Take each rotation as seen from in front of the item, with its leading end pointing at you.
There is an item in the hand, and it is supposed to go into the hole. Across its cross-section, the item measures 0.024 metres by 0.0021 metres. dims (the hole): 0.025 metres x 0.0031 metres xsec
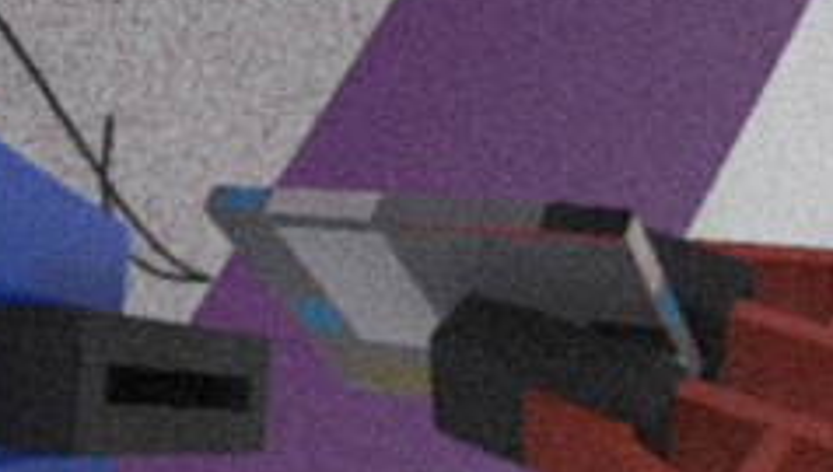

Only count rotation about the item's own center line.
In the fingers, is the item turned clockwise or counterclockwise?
Clockwise
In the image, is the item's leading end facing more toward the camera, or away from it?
Away
